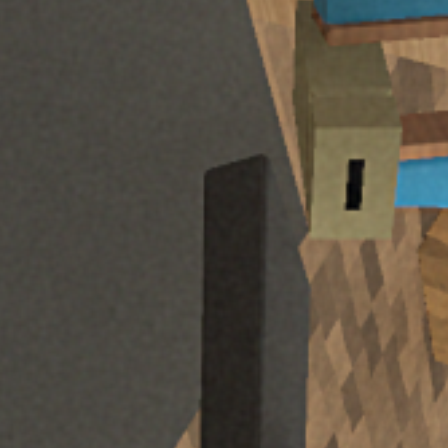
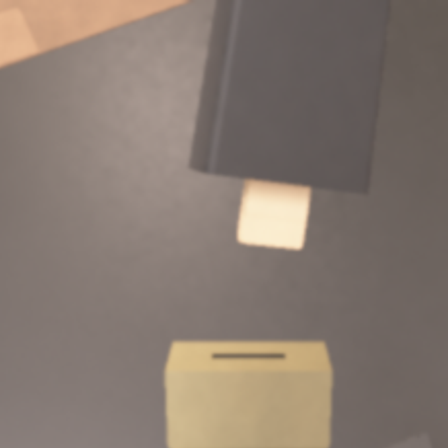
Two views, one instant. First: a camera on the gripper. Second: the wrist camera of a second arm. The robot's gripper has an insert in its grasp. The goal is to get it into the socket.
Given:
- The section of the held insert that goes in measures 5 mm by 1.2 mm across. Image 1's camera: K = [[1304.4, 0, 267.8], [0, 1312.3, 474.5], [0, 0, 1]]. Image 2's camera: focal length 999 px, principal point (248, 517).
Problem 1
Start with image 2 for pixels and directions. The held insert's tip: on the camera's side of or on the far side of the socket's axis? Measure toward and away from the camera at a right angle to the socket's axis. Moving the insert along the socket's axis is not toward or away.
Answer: far side

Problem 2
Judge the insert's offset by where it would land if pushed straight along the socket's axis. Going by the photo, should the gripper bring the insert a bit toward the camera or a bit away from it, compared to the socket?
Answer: A bit toward the camera, 9 mm.

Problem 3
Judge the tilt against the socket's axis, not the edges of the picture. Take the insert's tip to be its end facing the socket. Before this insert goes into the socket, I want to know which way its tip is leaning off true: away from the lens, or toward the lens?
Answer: Toward the lens

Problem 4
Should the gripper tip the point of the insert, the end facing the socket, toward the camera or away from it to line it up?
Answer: Away from it

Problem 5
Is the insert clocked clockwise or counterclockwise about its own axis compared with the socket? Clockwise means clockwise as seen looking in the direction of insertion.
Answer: counterclockwise

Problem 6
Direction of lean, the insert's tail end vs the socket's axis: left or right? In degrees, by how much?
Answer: right, 8 degrees

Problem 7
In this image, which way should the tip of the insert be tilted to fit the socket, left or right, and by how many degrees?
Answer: Right, 8 degrees
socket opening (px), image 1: (354, 185)
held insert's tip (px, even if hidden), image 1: (259, 209)
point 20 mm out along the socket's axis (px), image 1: (378, 318)
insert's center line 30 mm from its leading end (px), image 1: (254, 396)
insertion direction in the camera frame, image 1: [-0.05, -0.69, 0.72]
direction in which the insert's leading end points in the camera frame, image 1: [0.00, -0.59, 0.81]
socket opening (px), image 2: (248, 356)
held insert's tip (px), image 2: (269, 244)
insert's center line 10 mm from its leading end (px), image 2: (288, 108)
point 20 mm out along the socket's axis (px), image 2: (248, 55)
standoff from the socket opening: 6 mm
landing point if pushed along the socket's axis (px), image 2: (268, 326)
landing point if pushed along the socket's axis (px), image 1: (256, 170)

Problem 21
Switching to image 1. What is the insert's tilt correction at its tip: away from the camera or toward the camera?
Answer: The tip needs 8° toward the camera.

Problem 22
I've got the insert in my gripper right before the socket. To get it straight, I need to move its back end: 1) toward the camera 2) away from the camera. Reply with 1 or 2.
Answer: 2
